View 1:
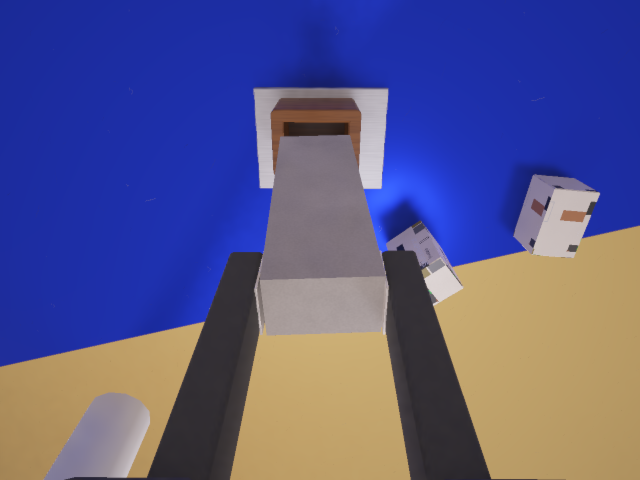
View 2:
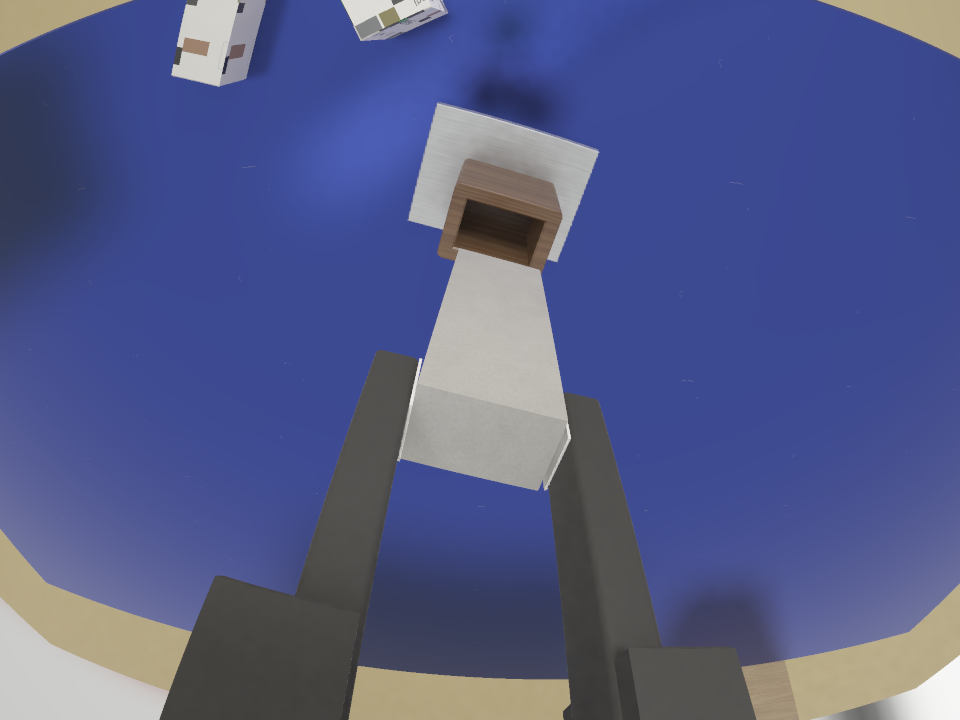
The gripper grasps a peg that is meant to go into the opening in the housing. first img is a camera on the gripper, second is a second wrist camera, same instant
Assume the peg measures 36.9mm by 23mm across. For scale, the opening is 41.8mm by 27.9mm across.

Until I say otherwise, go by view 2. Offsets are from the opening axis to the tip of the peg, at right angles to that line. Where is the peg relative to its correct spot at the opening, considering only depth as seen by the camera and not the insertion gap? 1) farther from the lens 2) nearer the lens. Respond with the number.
1

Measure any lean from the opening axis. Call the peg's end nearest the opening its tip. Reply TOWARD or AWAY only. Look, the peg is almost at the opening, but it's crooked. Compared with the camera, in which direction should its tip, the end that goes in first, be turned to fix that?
TOWARD

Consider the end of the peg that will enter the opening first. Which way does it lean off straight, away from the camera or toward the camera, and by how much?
Away from the camera, 8°

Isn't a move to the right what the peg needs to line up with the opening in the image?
Yes

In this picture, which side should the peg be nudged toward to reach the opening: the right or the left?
It should be nudged toward the right.

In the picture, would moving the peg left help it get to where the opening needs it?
No
